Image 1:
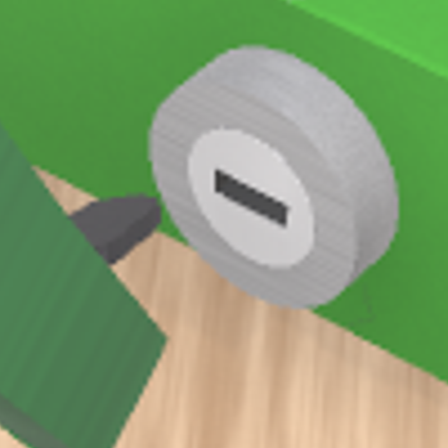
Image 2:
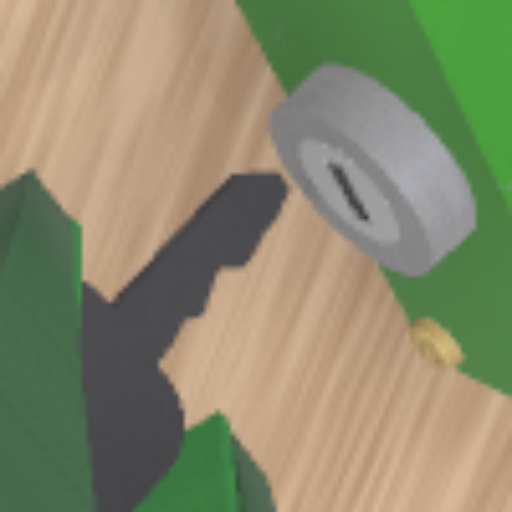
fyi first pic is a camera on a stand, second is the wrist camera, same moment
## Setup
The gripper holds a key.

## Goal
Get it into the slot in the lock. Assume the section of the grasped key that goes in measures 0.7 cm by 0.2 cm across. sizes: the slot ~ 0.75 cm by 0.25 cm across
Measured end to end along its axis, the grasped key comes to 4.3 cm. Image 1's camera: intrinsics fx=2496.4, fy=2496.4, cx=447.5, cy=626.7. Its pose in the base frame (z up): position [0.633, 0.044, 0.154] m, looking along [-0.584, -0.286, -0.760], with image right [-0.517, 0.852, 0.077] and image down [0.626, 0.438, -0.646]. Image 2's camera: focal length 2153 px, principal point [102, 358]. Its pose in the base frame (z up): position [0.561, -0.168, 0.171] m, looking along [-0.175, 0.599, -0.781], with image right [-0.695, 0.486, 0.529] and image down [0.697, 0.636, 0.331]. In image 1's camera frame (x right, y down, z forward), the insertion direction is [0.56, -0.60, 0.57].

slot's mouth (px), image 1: [251, 198]
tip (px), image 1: [150, 207]
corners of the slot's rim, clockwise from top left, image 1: [215, 167], [288, 205], [287, 229], [214, 191]
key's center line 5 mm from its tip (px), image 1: [111, 230]
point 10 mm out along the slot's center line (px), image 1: [176, 261]
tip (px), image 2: [277, 180]
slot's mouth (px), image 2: [349, 192]
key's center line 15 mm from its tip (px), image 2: [176, 290]
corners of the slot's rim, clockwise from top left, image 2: [325, 159], [342, 166], [372, 223], [356, 216]
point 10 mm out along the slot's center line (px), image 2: [275, 261]
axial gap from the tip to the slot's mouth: 5.4 mm
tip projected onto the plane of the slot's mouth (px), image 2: [318, 142]
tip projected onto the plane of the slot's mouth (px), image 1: [191, 174]
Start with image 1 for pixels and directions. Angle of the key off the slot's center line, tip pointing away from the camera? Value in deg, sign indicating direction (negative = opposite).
6.3
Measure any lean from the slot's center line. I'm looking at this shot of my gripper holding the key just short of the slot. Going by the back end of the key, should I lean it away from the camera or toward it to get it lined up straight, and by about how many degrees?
Away from the camera, 6.3°
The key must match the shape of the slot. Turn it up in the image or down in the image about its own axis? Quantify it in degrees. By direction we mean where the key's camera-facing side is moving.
14.2° down
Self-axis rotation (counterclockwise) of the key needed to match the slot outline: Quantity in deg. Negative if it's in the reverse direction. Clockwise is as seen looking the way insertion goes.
-14.2
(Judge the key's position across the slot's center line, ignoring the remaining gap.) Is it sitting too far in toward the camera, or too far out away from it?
Too far out away from it
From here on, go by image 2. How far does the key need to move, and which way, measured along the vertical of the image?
5.3 mm toward the bottom
